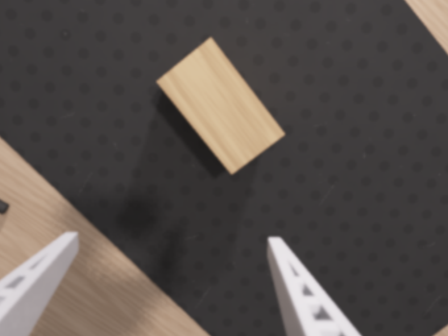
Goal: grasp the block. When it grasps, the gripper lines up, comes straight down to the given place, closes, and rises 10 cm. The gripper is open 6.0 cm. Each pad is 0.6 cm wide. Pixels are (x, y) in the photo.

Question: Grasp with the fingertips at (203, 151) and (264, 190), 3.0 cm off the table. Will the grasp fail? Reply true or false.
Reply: true
